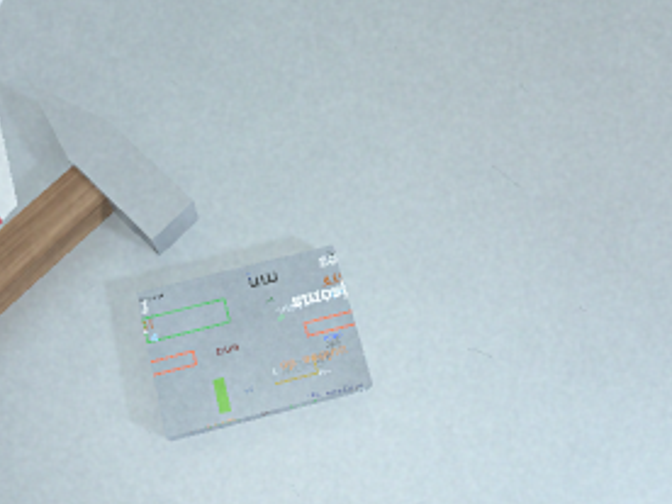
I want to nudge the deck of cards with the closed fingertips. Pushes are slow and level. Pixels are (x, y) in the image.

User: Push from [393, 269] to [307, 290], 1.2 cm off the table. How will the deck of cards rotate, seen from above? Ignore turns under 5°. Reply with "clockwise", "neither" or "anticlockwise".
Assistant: anticlockwise
